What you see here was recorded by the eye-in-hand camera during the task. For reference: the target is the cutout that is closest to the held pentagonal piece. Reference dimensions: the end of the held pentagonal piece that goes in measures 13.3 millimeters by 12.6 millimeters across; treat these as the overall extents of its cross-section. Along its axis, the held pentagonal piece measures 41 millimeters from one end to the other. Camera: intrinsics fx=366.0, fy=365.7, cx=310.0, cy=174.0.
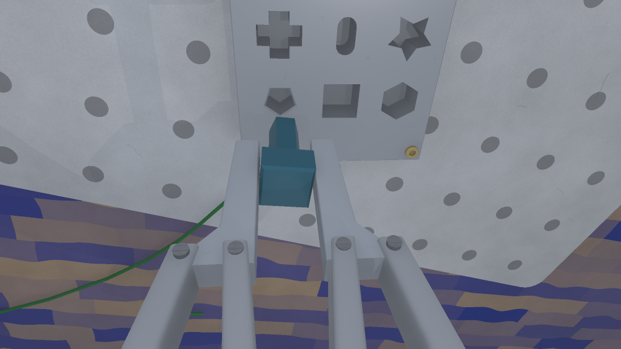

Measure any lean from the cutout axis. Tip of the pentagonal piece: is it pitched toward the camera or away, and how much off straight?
Toward, 6°

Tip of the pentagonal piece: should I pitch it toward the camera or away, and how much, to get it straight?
Away, 6°

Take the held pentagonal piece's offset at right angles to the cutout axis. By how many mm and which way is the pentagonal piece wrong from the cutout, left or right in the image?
1 mm right

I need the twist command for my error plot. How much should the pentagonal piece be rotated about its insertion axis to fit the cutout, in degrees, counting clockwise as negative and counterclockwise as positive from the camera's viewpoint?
6°

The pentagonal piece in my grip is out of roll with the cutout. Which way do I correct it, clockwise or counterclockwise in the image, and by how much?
Counterclockwise, by 6°.

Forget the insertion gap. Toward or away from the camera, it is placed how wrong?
Too far away from the camera

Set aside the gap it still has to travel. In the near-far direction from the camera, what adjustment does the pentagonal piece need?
Move it nearer the camera.
